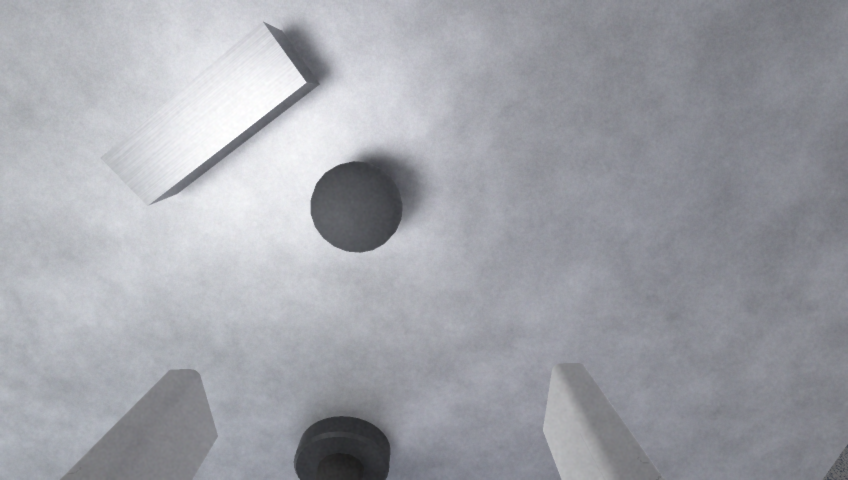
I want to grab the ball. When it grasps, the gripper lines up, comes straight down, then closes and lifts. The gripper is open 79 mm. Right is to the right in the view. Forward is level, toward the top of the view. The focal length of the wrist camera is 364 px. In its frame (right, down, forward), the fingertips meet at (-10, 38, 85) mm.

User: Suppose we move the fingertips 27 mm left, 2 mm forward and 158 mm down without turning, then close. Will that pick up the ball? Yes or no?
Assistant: Yes
